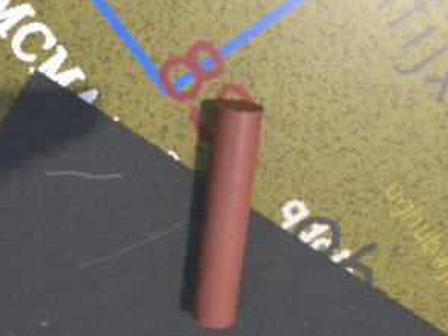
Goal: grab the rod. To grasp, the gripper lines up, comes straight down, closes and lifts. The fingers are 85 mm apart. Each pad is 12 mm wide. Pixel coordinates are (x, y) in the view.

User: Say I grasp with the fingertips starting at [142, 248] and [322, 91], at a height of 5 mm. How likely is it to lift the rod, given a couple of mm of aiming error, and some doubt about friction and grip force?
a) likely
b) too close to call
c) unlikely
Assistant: a
